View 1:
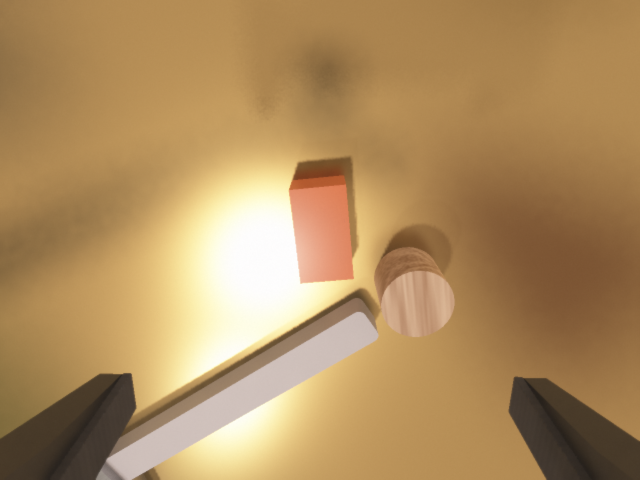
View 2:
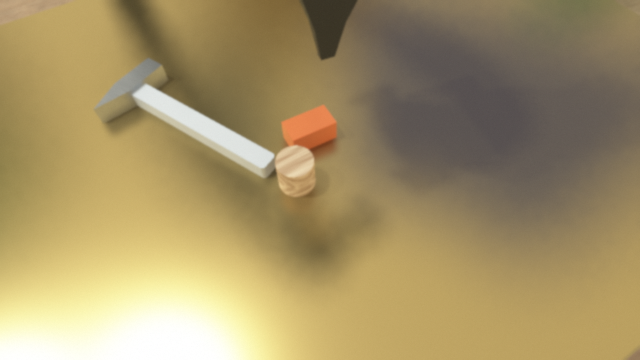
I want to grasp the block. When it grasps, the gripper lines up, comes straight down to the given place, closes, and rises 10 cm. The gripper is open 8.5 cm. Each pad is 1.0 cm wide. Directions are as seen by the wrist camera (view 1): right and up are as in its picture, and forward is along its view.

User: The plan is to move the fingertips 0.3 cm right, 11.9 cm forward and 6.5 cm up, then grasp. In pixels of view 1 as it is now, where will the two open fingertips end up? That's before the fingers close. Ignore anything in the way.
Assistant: (238, 176) and (414, 177)

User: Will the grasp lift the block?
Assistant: Yes

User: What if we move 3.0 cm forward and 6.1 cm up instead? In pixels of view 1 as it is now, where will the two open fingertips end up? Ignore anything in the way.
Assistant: (175, 147) and (468, 149)

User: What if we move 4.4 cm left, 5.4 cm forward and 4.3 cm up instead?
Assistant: (68, 213) and (315, 215)

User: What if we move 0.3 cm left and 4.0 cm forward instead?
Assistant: (178, 348) and (449, 350)

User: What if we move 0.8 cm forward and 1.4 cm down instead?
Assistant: (148, 435) and (496, 439)
